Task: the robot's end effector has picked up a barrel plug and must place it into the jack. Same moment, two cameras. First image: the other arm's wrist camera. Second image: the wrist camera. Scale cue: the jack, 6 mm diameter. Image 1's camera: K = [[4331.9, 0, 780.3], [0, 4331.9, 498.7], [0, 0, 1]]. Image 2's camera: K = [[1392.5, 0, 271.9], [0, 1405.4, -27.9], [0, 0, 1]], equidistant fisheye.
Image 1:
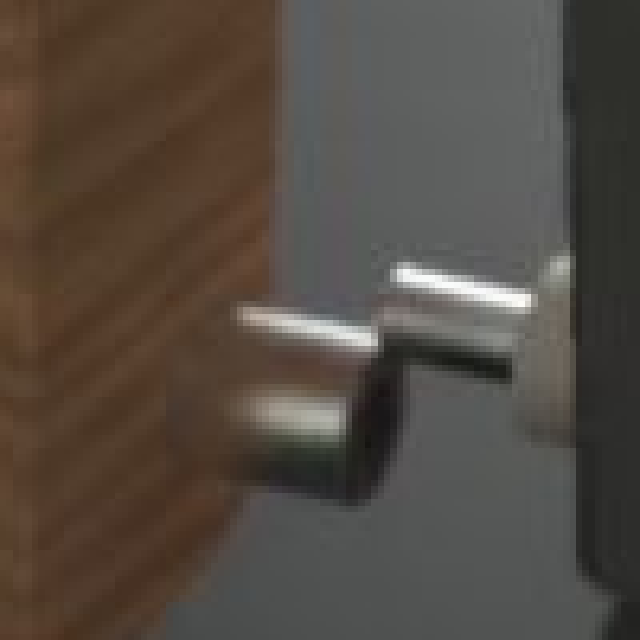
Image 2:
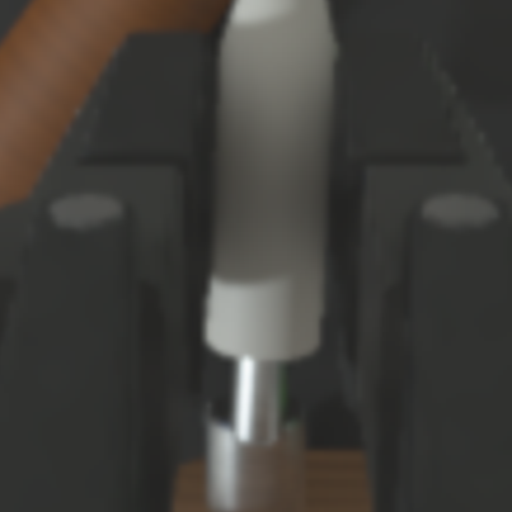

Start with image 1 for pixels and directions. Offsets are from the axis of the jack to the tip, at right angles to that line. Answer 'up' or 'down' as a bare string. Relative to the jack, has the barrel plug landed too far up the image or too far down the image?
up
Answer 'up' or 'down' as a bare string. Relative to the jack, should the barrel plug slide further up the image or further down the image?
down
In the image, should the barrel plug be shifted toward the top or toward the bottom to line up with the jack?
Toward the bottom
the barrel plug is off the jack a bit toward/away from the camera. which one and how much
toward, 3.5 mm
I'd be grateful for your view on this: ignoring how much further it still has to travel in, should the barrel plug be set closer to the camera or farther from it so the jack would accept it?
farther
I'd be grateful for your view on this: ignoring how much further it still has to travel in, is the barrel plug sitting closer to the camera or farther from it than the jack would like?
closer
